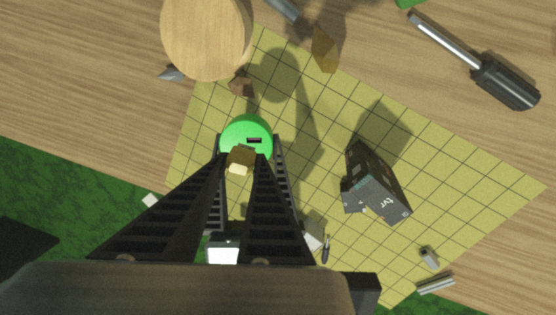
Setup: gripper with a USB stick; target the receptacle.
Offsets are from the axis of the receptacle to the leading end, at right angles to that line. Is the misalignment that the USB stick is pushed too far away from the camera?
No
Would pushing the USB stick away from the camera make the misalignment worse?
No
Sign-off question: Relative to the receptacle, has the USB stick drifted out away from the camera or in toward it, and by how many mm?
In toward the camera, 2.7 mm
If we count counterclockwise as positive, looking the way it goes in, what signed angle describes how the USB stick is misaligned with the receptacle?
-17°
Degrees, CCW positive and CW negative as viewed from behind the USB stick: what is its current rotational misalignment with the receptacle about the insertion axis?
-17°
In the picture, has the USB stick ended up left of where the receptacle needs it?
Yes
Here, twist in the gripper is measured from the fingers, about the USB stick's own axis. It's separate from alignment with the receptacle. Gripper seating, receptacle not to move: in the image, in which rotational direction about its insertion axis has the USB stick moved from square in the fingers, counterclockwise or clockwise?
Clockwise
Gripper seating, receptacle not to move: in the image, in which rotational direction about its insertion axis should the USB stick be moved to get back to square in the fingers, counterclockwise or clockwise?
Counterclockwise
